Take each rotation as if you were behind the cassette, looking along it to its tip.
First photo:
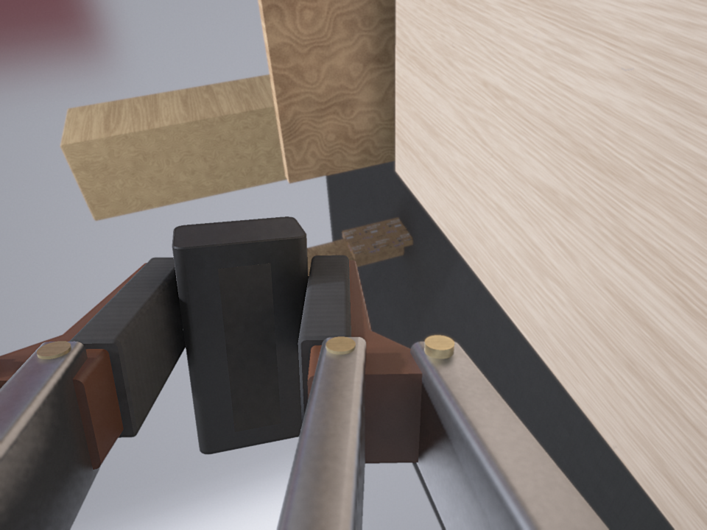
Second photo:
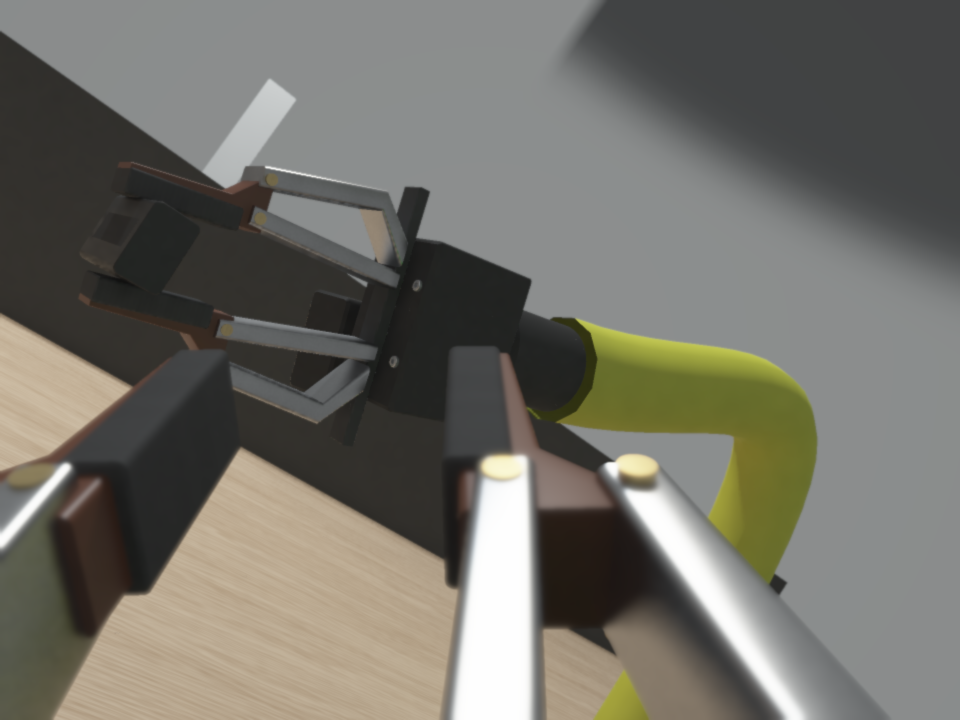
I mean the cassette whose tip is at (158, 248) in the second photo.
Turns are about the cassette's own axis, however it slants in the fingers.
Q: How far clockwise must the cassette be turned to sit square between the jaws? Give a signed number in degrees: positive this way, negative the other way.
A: 15

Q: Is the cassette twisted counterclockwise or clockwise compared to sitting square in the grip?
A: counterclockwise
